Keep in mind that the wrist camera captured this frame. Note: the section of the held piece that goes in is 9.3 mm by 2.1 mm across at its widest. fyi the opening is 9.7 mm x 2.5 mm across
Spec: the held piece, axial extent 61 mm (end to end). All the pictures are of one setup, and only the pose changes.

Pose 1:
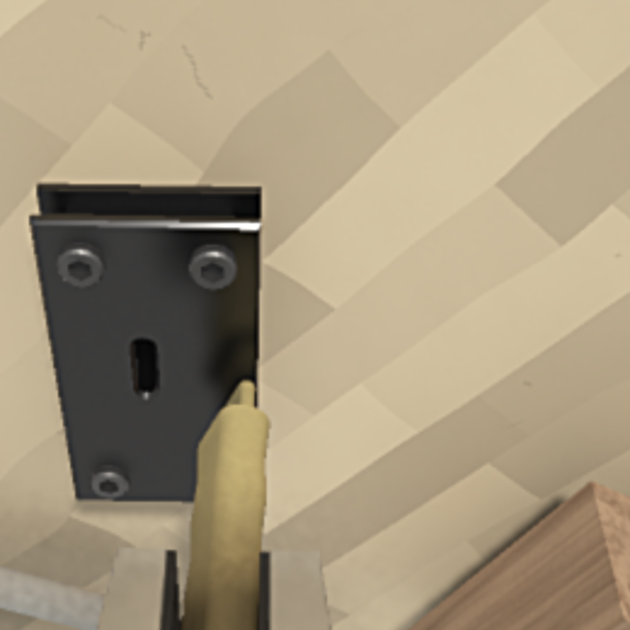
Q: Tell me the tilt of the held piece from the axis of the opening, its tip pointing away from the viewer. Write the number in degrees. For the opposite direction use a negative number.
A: 0.2

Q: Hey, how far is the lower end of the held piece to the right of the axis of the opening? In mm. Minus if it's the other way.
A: 12.1
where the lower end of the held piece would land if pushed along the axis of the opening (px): (236, 398)
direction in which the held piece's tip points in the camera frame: [0.04, -0.75, 0.66]
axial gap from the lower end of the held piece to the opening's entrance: 1.0 mm

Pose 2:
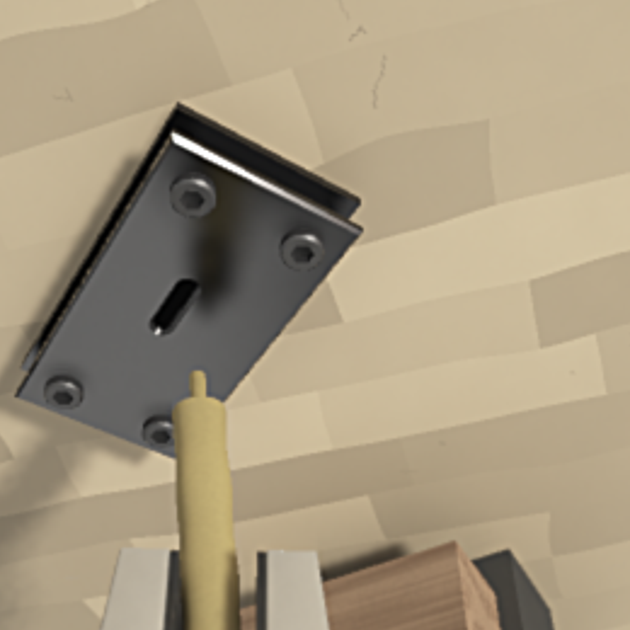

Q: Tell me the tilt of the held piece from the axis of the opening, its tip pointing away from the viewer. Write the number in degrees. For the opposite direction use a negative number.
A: -2.2

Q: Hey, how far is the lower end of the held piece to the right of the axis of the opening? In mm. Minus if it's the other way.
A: 3.9
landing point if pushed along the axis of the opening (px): (201, 342)
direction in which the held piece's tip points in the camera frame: [-0.08, -0.78, 0.62]
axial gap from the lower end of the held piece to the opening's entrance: 10.0 mm

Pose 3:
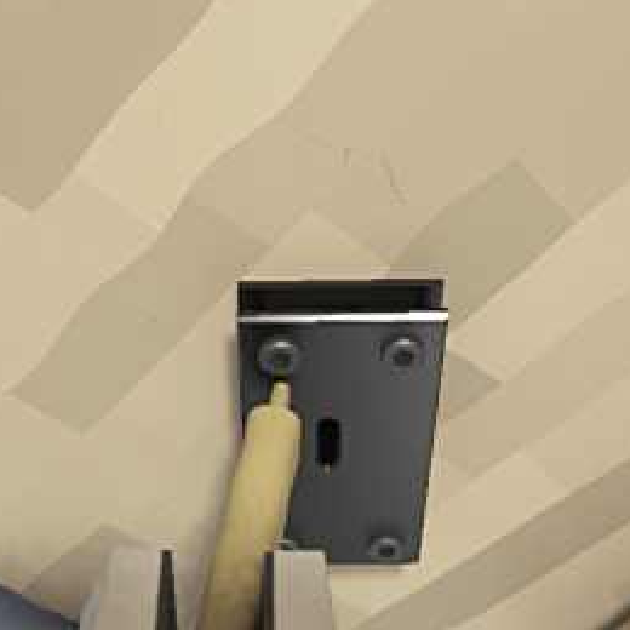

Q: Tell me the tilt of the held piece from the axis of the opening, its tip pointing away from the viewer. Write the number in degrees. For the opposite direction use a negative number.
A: -0.5

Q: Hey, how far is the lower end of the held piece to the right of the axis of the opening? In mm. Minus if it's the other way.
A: -6.3
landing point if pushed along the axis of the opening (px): (281, 395)
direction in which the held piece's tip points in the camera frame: [0.18, -0.73, 0.66]
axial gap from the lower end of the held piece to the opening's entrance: 2.3 mm

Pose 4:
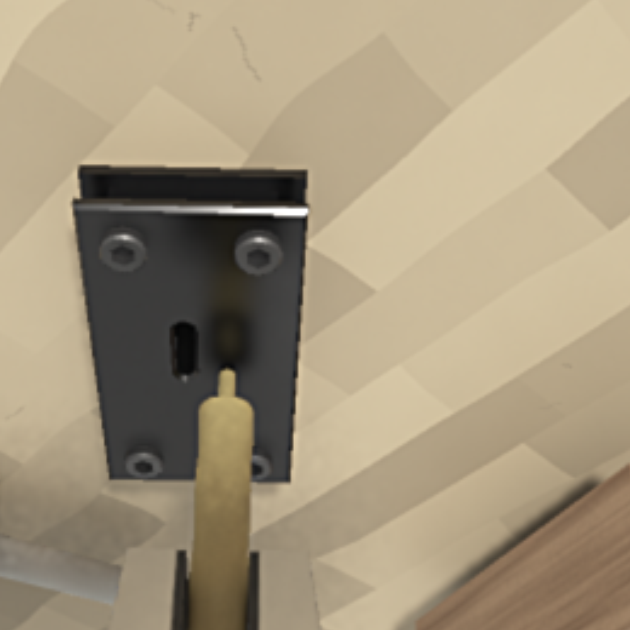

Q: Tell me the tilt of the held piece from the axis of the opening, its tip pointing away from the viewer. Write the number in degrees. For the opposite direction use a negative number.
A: 0.0

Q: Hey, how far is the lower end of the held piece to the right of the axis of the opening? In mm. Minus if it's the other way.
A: 5.8
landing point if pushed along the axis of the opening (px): (227, 384)
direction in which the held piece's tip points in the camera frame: [0.01, -0.78, 0.62]
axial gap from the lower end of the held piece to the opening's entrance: 1.6 mm

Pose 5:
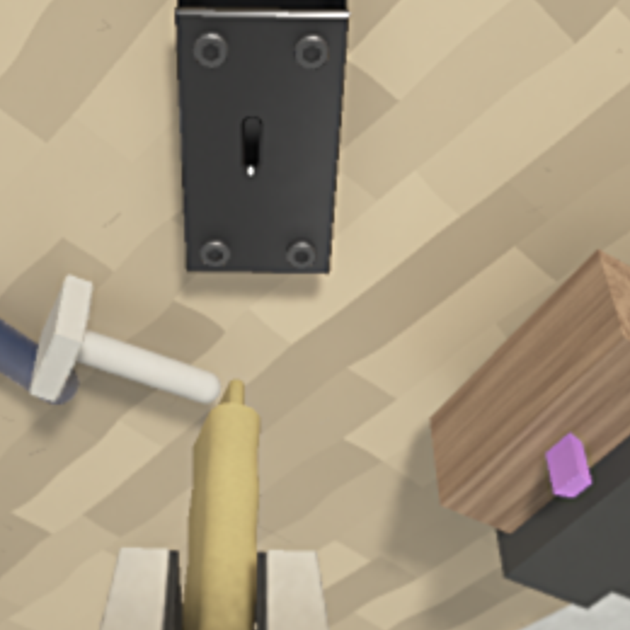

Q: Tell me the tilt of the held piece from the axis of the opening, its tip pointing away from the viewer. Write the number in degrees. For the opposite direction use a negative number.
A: 0.0

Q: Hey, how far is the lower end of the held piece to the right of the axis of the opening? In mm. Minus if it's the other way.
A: -2.3
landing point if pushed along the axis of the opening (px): (238, 147)
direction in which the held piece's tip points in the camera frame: [0.01, -0.75, 0.66]
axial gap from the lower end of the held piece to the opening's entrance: 59.8 mm

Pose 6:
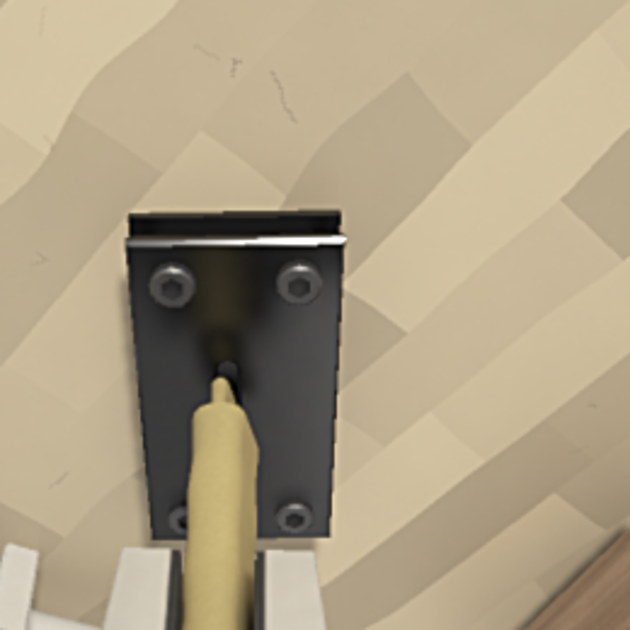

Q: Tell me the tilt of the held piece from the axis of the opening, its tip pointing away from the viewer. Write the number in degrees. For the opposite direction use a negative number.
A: -8.2

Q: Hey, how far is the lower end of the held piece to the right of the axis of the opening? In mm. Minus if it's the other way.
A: -0.1
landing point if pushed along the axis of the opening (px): (227, 394)
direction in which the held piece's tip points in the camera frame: [0.01, -0.75, 0.66]
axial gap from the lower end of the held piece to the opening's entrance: 1.8 mm

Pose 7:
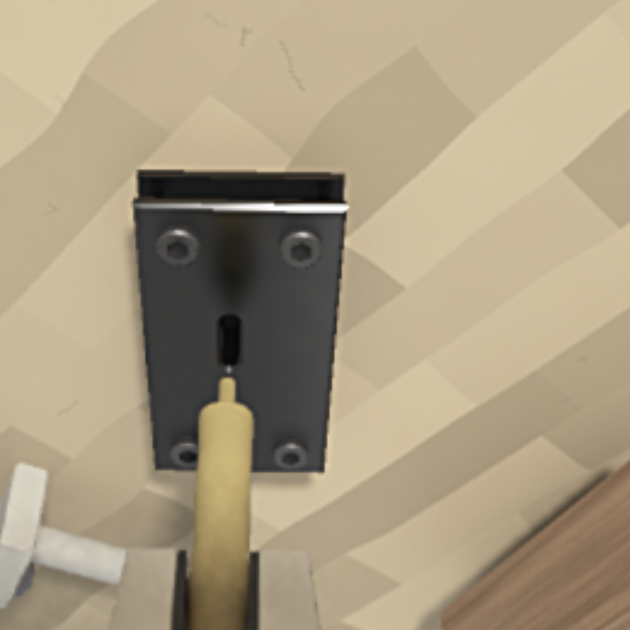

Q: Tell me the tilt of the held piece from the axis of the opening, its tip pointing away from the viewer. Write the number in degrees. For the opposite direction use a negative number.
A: 0.0

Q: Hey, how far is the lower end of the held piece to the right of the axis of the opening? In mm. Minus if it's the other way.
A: 0.0
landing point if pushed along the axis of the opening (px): (230, 343)
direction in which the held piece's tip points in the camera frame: [0.01, -0.75, 0.66]
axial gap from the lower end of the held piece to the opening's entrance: 11.4 mm

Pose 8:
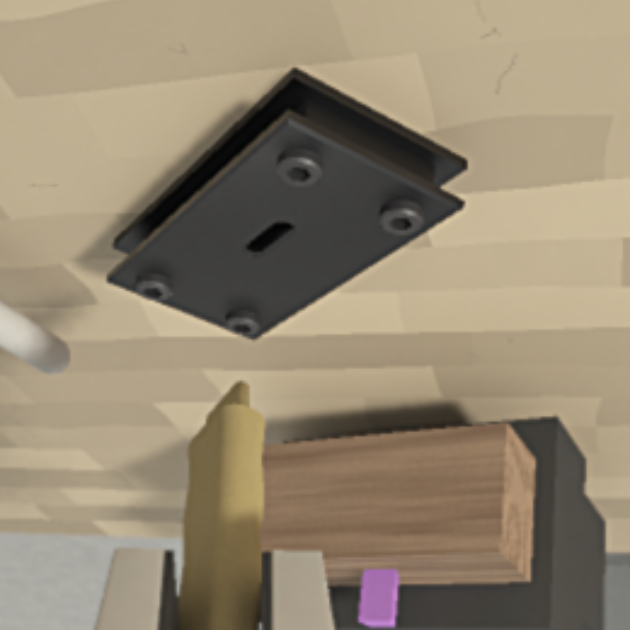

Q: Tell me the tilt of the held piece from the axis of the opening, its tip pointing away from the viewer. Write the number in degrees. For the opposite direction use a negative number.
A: 21.5

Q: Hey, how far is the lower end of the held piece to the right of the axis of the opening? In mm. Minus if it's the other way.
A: -2.4
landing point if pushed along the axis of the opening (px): (248, 254)
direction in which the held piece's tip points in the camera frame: [0.01, -0.75, 0.66]
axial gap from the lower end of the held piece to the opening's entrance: 22.5 mm
